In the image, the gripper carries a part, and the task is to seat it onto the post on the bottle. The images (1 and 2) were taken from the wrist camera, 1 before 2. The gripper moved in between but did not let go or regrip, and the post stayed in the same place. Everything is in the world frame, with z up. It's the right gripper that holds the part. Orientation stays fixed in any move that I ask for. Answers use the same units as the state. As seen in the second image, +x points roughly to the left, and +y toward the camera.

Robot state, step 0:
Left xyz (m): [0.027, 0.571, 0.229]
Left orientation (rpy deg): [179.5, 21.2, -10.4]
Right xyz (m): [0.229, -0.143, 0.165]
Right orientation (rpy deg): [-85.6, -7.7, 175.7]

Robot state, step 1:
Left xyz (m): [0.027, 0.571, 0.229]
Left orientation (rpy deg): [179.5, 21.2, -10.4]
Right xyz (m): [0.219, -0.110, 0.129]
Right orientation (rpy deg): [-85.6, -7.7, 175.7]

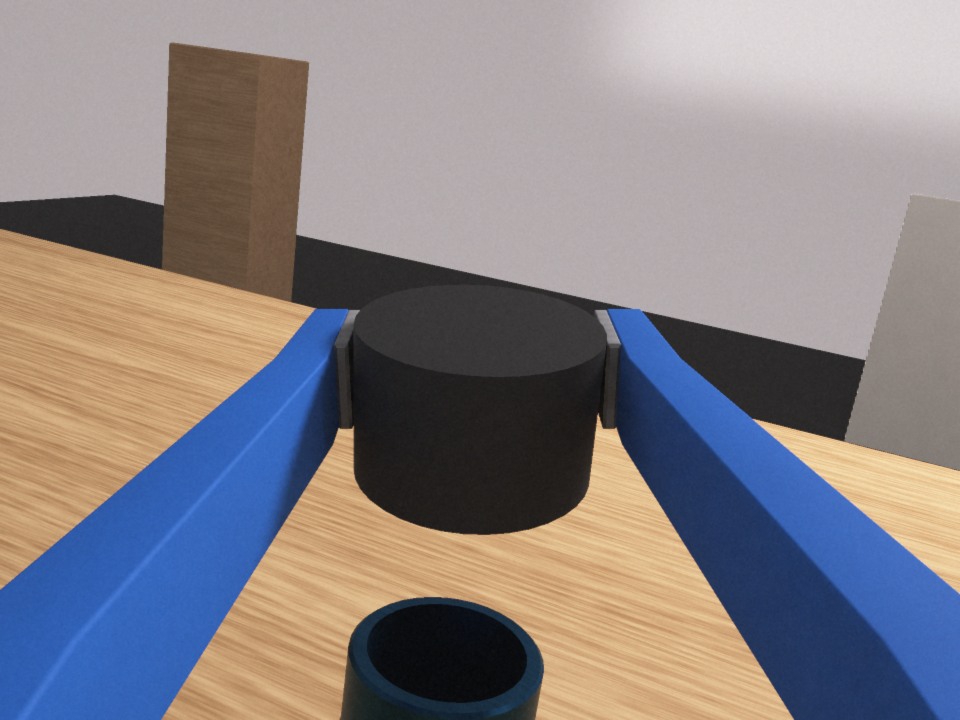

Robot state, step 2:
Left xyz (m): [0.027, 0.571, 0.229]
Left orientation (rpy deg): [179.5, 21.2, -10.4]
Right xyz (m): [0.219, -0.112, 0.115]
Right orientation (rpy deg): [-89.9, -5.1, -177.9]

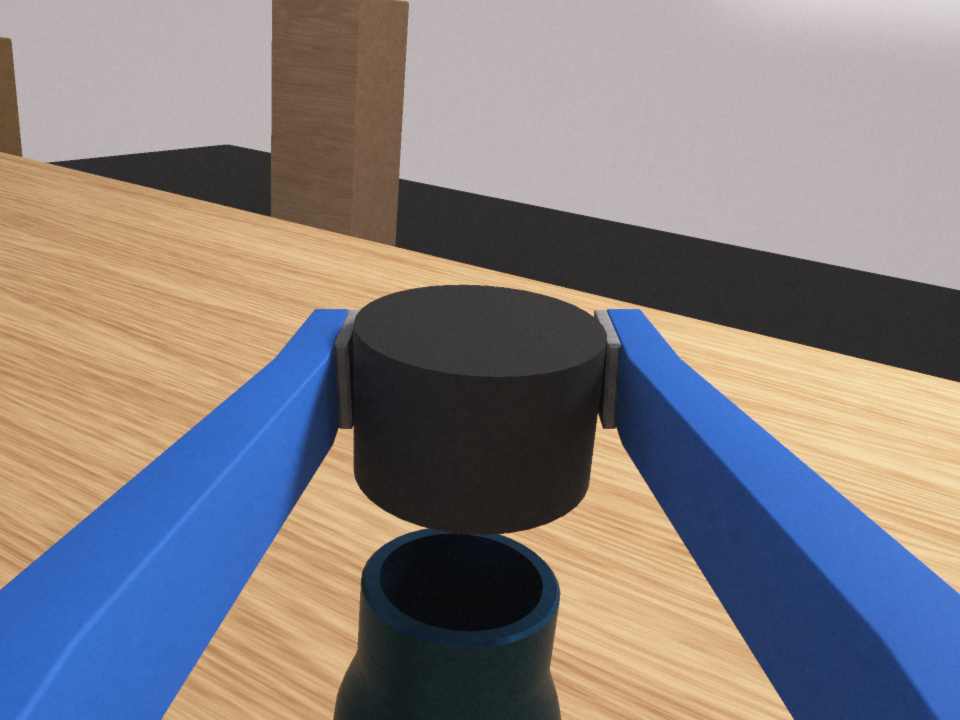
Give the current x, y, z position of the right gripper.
[0.219, -0.112, 0.115]

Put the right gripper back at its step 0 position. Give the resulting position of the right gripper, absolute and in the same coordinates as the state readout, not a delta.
[0.229, -0.143, 0.165]

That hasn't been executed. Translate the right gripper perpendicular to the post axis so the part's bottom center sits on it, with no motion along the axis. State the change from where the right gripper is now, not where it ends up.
[0.000, 0.002, 0.000]
